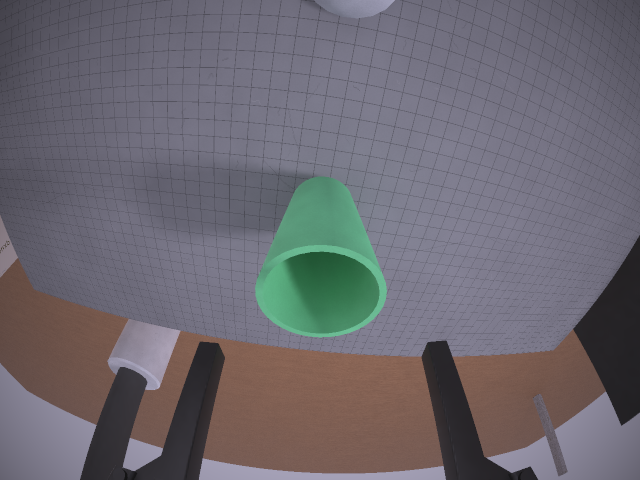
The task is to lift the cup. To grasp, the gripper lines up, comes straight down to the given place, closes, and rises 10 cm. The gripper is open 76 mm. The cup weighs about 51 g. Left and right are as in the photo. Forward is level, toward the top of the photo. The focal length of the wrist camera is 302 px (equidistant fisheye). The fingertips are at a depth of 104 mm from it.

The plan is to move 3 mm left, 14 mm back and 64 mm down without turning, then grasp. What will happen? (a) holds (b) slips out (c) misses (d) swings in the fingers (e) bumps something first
a
